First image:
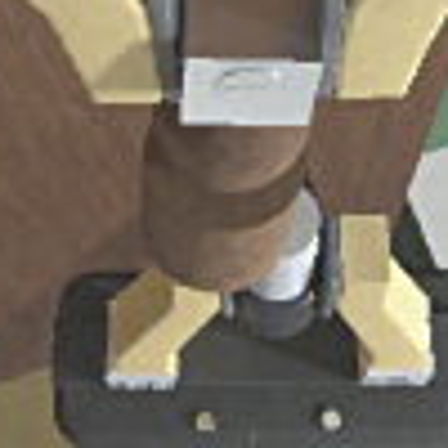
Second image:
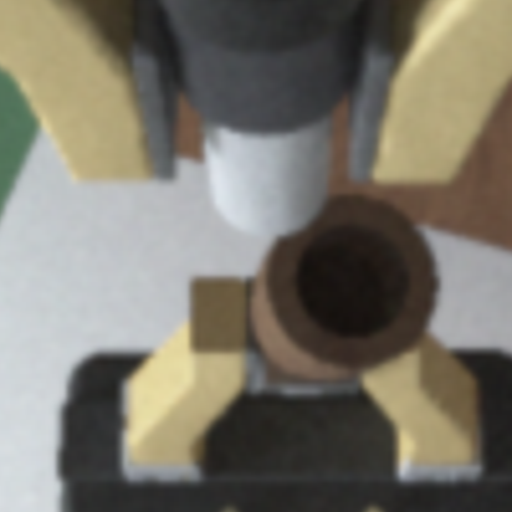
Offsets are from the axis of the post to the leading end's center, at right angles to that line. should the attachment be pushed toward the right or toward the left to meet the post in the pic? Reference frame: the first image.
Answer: toward the right
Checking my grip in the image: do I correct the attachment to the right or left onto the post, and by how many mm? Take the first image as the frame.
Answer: Right, 11 mm
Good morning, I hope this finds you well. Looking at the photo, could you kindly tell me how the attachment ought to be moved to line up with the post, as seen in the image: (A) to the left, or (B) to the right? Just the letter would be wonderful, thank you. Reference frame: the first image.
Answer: B
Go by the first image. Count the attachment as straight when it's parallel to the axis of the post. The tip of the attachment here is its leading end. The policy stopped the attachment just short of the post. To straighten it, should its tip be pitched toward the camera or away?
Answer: Its tip should be pitched away from the camera.
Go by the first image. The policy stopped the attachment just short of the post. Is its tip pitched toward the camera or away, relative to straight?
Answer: Its tip is pitched toward the camera.
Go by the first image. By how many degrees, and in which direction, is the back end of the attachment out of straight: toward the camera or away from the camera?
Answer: 10°, away from the camera
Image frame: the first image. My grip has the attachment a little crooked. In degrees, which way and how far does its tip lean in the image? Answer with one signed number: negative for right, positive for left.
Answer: 6°
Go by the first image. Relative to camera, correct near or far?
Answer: Far
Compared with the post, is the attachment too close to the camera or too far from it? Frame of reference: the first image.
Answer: Too close
